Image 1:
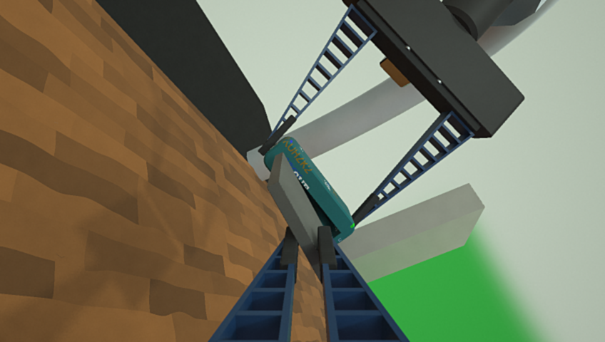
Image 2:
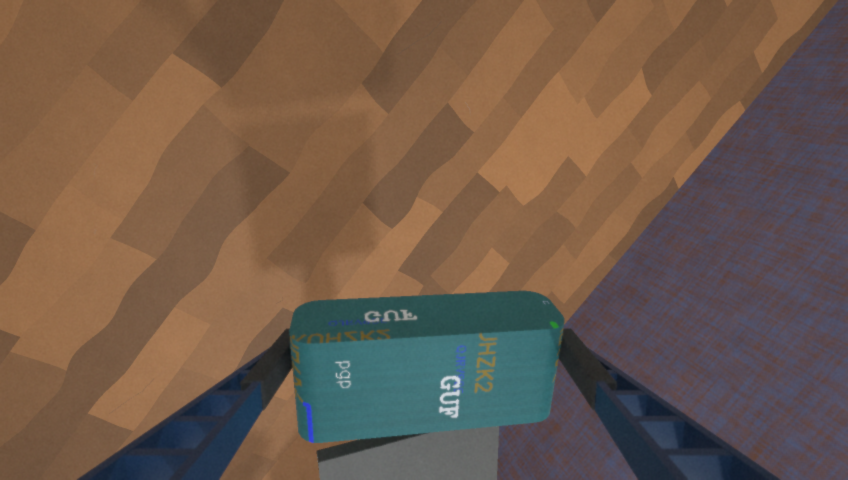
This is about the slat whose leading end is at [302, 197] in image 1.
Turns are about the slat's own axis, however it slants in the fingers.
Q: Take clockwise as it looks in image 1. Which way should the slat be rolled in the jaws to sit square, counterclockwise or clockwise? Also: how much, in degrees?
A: clockwise, 27°
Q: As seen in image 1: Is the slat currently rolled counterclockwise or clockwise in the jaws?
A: counterclockwise
